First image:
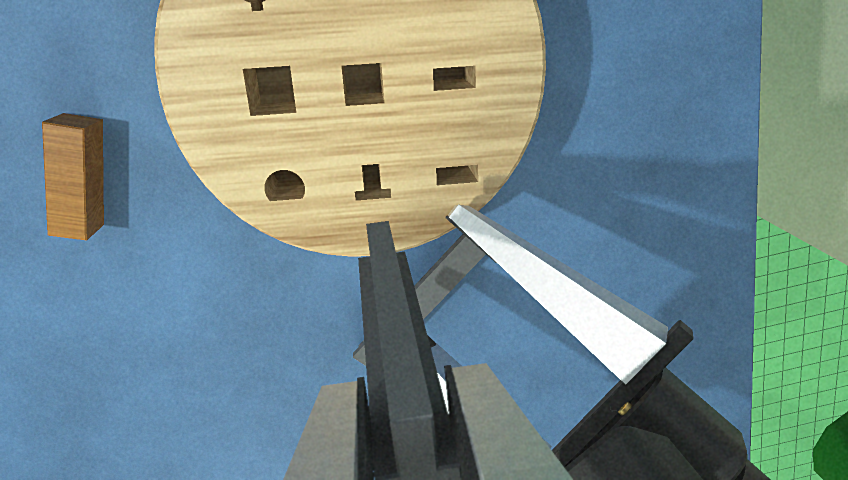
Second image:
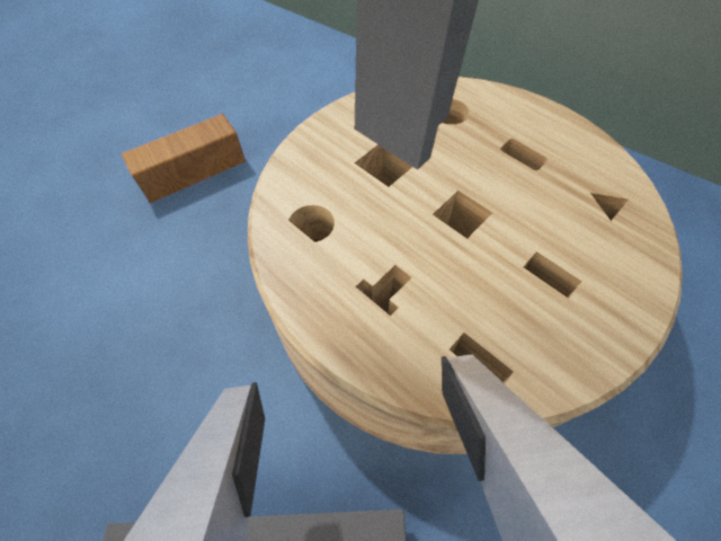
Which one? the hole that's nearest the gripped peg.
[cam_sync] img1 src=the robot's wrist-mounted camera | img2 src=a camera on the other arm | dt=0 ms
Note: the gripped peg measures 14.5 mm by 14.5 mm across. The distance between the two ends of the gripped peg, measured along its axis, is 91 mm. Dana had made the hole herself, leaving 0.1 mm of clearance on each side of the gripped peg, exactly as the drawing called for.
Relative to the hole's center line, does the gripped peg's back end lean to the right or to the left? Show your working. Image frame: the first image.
Tip at (380, 243)
50 mm back along its center line: (394, 327)
If it were straight, that would be at (388, 331)
The difference has a component of 6.4 px to the right
At about 4.44 px/mm, that's 6.4 / 4.44 = 1.4 mm
Its back end leans asin(1.4 / 50) = 2° that way, so its tip points to the left
Final answer: right
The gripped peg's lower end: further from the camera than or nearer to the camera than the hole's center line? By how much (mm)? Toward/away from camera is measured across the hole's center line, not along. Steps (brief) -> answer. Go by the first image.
The first image: tip at (380, 243), hole at (372, 182)
The second image: tip at (409, 130), hole at (388, 285)
Let g be the gap along the axis, d the offset away from the first image's camera, and s the offset to the right in the first image
s ≈ 1.0 mm
In the first image it looks 18.9 mm out along the axis: 0.3 g + 0.95 d - 0.01 s = 18.9
In the second image it looks 28.7 mm out along the axis: 0.47 g - 0.72 d - 0.51 s = 28.7
Solving: g = 62.4 mm, d = 0.2 mm
Final answer: 0.2 mm further
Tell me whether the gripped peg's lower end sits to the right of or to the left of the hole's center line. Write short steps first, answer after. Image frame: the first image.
Tip at (380, 243), hole at (372, 182)
Gap along the axis ≈ 62.3 mm
Pushed straight in, it lands at (374, 182)
Its miss has a component of 2.4 px to the right
Scale that way ≈ 2.48 px/mm
Offset = 2.4 / 2.48 = 1.0 mm
Final answer: right
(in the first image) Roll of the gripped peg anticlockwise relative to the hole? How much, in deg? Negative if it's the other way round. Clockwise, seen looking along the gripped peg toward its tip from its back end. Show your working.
Across its tip, its midline runs from (358, 246) to (402, 240)
Matched to the hole, that would run from (358, 246) to (402, 241)
So it's rolled about 2° anticlockwise
Final answer: 2
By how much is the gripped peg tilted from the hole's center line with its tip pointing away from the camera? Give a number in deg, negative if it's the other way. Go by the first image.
1
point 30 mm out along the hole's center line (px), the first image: (374, 207)
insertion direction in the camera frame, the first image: [-0.10, -0.39, 0.92]
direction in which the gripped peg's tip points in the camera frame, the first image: [-0.13, -0.37, 0.92]
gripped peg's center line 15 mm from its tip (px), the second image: (422, 53)
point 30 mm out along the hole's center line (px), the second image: (394, 229)
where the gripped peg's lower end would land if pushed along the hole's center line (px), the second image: (389, 288)
